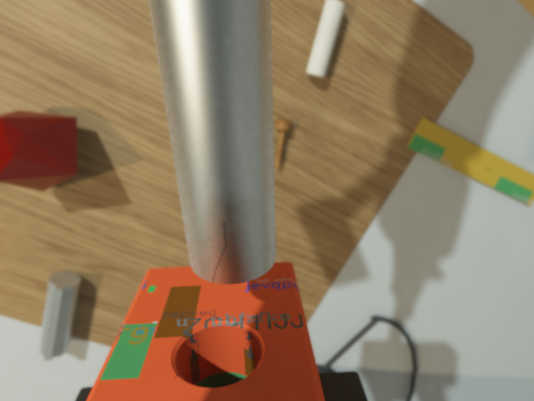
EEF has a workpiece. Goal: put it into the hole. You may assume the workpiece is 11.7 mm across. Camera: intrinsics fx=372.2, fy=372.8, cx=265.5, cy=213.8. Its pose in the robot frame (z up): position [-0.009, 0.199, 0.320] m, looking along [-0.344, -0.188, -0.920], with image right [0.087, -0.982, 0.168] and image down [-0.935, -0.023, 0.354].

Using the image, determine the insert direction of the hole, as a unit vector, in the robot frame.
[-0.99, -0.12, -0.01]

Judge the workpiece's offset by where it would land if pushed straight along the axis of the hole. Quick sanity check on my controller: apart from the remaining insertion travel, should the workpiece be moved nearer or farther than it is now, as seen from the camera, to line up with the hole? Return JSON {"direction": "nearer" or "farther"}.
{"direction": "nearer"}

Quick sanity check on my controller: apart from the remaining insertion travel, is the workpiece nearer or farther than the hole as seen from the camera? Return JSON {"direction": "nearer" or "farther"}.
{"direction": "farther"}

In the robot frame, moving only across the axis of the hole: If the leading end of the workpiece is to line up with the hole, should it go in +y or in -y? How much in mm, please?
+y, 3.2 mm

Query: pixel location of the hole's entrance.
[218, 350]

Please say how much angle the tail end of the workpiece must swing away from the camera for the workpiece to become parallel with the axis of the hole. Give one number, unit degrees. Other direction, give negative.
7

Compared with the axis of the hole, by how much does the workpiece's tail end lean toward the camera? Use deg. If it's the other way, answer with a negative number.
7

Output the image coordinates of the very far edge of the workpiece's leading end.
[230, 234]

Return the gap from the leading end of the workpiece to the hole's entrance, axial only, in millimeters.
13.2 mm

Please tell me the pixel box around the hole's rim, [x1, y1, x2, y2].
[174, 322, 260, 384]

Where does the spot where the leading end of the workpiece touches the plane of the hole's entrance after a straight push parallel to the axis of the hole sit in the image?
[238, 333]

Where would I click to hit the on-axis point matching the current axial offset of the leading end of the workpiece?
[210, 269]

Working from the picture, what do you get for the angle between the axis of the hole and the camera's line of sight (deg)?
48°

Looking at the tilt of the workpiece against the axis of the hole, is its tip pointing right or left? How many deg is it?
Right, 1°

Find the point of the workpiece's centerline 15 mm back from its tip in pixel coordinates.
[224, 152]

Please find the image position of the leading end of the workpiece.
[233, 256]

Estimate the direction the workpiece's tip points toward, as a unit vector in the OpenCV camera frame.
[0.03, 0.87, 0.49]

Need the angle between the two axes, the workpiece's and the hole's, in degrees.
7°
